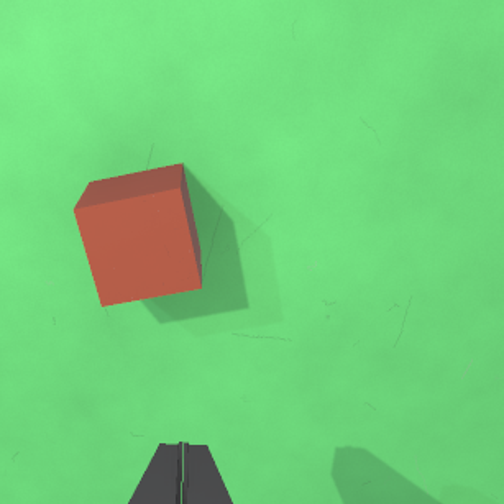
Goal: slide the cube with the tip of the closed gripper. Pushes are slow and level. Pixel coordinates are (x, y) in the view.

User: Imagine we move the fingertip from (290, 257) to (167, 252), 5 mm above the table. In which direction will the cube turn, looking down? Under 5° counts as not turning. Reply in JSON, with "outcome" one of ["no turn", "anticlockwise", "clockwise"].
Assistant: {"outcome": "clockwise"}
